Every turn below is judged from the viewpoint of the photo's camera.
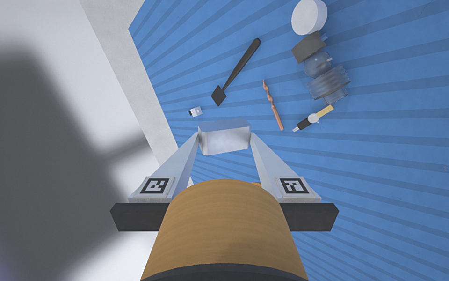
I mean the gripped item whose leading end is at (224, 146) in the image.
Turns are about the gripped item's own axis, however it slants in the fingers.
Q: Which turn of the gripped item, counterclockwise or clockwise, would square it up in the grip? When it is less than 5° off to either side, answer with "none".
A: Clockwise

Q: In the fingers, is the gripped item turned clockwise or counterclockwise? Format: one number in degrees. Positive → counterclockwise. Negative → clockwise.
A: 19
